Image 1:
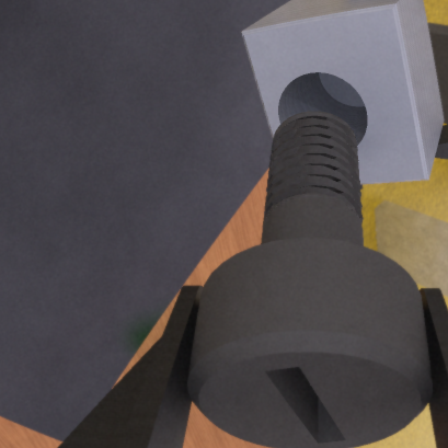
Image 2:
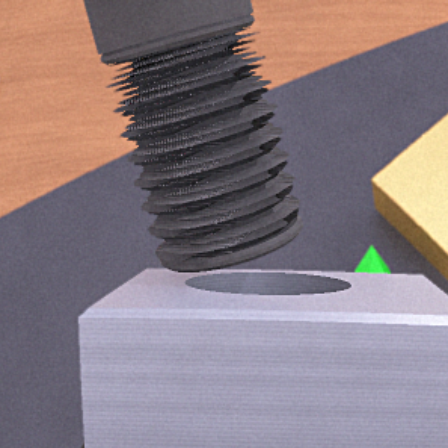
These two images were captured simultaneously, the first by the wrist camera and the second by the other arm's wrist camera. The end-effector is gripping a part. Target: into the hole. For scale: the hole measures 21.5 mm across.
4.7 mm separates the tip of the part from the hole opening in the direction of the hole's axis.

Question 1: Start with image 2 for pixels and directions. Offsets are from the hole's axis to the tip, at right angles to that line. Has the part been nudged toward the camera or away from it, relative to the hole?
Away from it
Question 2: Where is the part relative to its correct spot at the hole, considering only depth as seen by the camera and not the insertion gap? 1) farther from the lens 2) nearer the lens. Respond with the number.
1
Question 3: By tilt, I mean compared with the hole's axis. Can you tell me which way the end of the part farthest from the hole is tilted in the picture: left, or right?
Left
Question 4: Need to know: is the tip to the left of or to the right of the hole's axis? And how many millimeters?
left, 4.8 mm
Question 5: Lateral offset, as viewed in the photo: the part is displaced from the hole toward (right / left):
Left
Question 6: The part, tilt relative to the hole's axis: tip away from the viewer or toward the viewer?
away
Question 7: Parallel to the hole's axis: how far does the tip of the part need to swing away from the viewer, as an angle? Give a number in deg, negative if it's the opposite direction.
-12
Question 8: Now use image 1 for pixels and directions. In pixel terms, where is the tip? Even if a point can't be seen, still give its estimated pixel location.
[314, 144]
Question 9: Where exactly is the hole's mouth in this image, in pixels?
[322, 116]
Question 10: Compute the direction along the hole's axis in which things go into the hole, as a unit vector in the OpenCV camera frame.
[0.25, -0.56, 0.79]
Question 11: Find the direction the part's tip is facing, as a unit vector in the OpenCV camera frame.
[-0.02, -0.73, 0.68]
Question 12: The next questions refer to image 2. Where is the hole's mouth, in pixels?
[268, 282]
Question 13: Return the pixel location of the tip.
[232, 244]
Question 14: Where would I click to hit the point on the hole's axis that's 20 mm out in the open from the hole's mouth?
[272, 126]
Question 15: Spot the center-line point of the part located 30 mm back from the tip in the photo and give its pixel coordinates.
[172, 18]
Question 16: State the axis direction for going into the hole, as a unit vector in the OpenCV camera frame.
[-0.03, 0.96, 0.29]
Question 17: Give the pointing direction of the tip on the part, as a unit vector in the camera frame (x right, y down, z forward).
[0.21, 0.85, 0.49]
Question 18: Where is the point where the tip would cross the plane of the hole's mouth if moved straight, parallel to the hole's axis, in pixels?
[231, 280]
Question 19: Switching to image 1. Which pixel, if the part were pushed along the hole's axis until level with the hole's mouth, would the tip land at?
[320, 135]
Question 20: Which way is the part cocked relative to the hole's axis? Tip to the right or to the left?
left
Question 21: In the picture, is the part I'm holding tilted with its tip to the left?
Yes
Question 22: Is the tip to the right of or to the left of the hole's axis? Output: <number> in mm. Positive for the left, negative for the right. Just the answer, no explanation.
0.5
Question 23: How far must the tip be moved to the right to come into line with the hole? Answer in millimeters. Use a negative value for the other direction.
0.5
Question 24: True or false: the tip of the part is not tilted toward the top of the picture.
False
